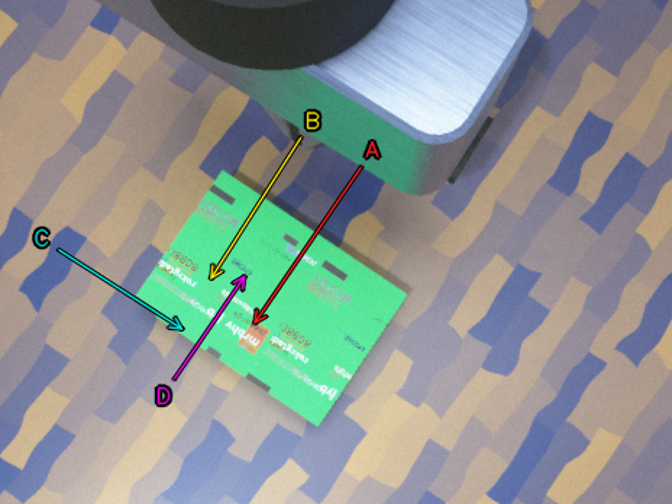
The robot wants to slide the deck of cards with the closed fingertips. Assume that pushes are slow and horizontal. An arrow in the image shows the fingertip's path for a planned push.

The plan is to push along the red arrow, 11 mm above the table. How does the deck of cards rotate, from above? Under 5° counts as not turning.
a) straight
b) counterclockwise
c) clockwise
a
